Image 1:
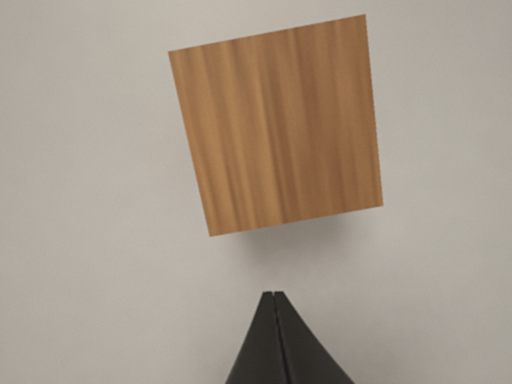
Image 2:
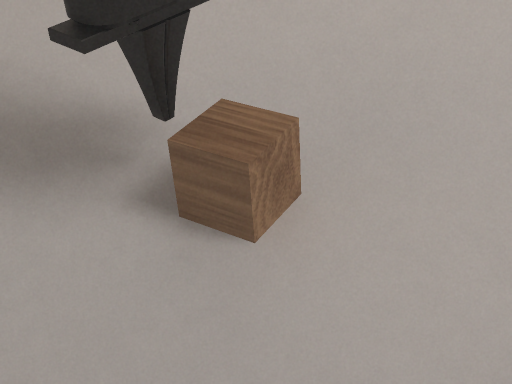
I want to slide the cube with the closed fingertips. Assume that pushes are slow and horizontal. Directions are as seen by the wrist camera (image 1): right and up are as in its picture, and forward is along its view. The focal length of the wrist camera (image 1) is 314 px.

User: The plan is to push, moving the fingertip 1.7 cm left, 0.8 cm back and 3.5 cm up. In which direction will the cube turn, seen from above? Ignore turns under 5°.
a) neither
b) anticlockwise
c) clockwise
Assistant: c
